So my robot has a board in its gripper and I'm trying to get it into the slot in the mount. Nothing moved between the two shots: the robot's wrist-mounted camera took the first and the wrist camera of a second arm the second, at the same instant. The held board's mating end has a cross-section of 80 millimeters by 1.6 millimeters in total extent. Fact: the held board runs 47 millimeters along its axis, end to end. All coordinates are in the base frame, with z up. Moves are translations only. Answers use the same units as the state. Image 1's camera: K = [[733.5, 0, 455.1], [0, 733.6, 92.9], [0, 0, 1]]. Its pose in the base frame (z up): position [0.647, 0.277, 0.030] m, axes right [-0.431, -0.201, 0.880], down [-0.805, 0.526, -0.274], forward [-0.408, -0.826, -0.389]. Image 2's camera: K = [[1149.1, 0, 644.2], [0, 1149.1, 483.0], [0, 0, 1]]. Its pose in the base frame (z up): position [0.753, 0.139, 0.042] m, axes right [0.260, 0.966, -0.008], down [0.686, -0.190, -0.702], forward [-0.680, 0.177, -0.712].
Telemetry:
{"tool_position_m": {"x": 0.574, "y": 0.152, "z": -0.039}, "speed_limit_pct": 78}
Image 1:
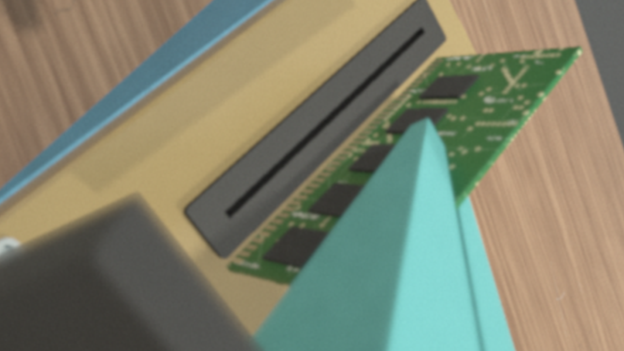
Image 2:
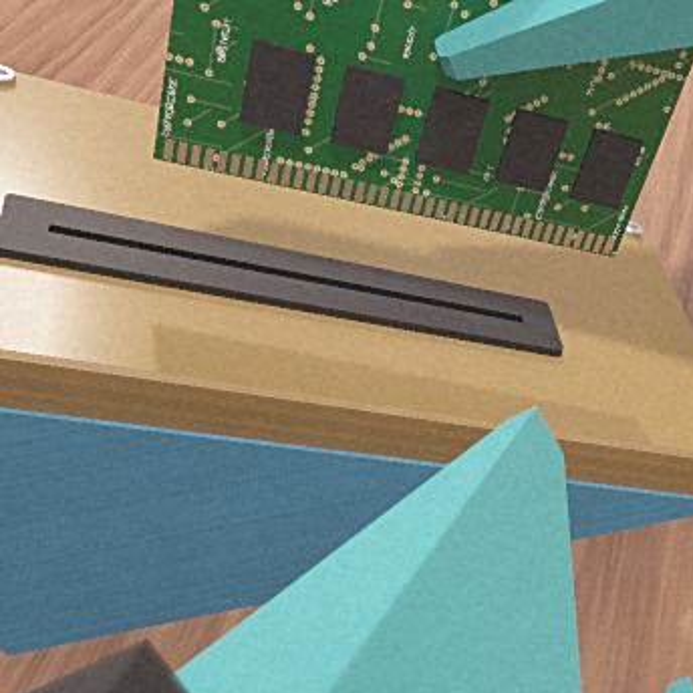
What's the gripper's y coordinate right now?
0.152 m
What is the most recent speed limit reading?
78%
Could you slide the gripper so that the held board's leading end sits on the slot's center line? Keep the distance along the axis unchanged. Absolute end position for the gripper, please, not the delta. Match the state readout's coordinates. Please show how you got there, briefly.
Now at {"x": 0.574, "y": 0.152, "z": -0.039}
Move by {"x": 0.002, "y": -0.012, "z": 0.005}
x: 0.574 + 0.002 = 0.576
y: 0.152 - 0.012 = 0.140
z: -0.039 + 0.005 = -0.034
Answer: {"x": 0.576, "y": 0.140, "z": -0.034}
